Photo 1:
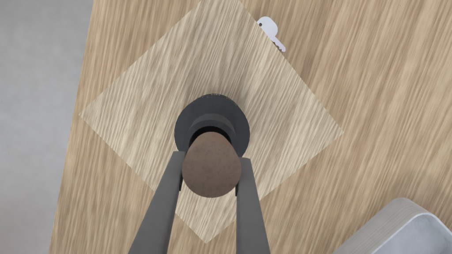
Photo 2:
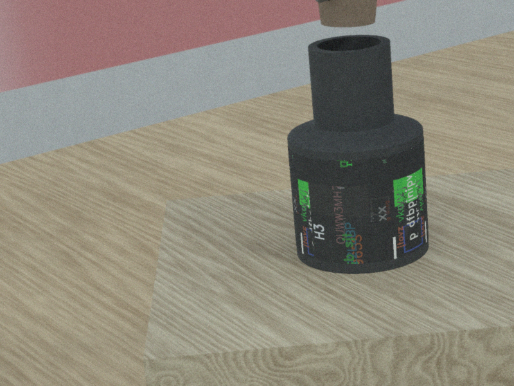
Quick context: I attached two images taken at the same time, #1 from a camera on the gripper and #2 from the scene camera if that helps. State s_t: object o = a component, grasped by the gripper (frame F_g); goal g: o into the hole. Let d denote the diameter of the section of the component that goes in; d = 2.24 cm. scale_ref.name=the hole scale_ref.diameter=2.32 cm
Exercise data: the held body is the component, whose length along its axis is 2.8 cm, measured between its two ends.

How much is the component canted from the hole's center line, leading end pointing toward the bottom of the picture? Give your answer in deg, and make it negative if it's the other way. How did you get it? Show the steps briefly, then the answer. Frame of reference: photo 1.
Leading end at (211, 150)
20 mm back along its center line: (211, 163)
If it were straight, that would be at (209, 162)
The difference has a component of 1.0 px toward the bottom of the picture
At about 2.24 px/mm, that's 1.0 / 2.24 = 0.4 mm
Its back end leans asin(0.4 / 20) = 1° that way, so its leading end points toward the top of the picture
Answer: -1
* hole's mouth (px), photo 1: (210, 147)
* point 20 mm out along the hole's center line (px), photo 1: (208, 158)
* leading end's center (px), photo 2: (347, 22)
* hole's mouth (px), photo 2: (348, 43)
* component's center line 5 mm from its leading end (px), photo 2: (347, 8)
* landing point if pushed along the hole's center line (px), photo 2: (349, 43)
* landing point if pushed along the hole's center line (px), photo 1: (211, 146)
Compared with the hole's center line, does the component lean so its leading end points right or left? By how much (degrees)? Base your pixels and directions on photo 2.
left, 2°
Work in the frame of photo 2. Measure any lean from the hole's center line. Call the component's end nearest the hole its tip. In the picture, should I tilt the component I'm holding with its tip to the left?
No
